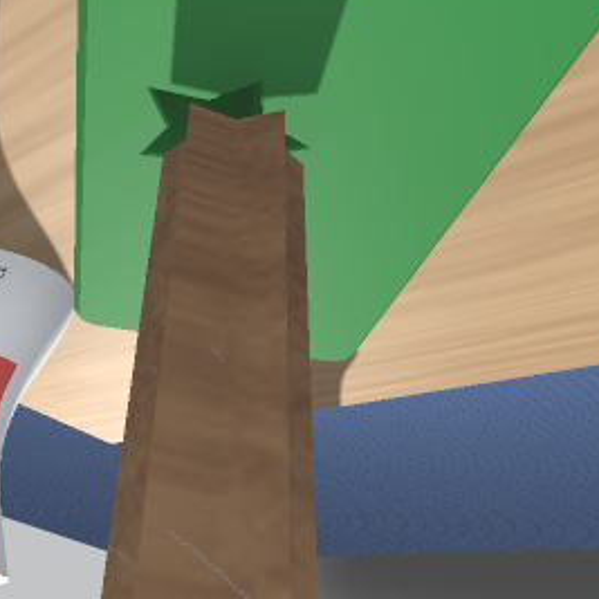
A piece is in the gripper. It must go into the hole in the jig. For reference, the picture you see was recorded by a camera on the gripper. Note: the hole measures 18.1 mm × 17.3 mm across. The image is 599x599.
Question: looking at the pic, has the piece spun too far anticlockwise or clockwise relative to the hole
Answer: clockwise
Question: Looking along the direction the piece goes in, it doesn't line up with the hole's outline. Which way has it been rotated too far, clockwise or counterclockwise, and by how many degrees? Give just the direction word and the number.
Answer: clockwise 11
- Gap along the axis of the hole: 3.3 mm
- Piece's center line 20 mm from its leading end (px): [223, 345]
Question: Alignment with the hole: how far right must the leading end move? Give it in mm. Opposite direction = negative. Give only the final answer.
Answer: -1.8
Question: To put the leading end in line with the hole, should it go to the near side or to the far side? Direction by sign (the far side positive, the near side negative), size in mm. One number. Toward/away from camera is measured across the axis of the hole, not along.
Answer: 2.6
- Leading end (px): [233, 145]
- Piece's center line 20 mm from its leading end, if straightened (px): [223, 345]
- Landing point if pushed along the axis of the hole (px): [235, 119]
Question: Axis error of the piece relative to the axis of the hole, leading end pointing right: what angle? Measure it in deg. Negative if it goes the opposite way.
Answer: 0
